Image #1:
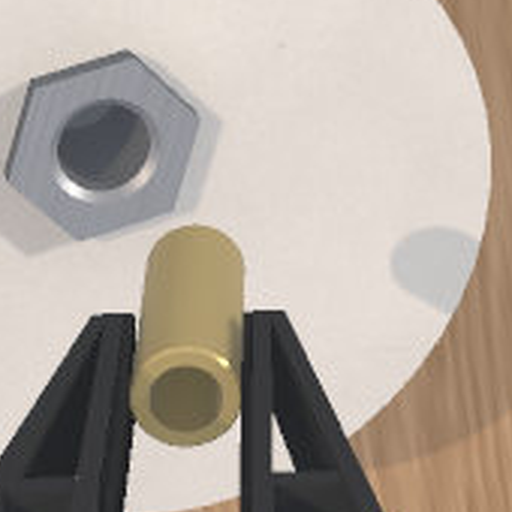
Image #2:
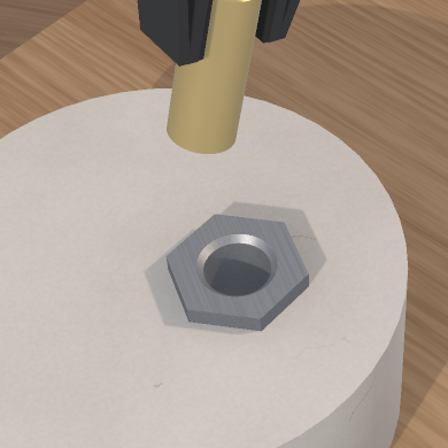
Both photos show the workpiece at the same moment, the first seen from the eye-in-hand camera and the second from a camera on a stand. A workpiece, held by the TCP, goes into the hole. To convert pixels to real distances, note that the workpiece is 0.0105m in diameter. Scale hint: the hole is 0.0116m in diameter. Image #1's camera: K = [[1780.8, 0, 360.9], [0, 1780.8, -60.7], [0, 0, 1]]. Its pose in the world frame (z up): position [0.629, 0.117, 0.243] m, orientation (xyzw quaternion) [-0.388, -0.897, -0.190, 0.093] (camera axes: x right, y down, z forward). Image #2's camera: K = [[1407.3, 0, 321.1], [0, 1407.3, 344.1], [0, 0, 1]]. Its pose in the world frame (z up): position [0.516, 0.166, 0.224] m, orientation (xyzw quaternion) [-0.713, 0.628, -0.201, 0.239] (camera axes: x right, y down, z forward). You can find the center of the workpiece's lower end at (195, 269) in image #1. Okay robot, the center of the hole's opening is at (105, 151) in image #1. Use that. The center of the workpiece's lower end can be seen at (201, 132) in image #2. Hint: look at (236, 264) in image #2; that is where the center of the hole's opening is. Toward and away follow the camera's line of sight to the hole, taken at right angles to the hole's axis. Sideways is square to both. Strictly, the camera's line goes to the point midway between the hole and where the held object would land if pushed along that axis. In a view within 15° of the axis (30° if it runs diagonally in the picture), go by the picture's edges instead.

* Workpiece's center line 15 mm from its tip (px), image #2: (215, 47)
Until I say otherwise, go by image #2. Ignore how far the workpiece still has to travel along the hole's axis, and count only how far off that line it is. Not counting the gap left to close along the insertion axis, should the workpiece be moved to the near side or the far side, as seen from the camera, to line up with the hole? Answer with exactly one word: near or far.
far
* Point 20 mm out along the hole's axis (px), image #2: (229, 184)
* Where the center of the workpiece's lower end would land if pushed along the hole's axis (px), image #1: (134, 152)
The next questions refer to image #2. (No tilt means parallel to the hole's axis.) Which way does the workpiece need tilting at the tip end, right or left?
Right
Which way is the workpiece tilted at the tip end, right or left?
Left
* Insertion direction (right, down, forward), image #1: [-0.31, -0.27, 0.91]
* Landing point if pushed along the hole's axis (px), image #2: (217, 272)
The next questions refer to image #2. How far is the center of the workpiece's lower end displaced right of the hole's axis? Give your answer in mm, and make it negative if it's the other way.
-3.4
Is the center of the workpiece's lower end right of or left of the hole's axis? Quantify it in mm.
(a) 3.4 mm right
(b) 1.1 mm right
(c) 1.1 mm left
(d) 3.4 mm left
d
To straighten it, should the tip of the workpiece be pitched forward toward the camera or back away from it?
The tip should be pitched back away from the camera.
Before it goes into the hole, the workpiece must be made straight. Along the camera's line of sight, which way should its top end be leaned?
Toward the camera
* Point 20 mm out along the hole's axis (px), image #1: (138, 217)
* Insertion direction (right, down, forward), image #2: [0.01, 0.59, 0.80]
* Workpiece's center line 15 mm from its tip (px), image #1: (190, 339)
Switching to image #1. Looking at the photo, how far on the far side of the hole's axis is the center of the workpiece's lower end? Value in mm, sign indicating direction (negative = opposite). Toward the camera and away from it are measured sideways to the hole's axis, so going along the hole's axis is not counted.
2.0
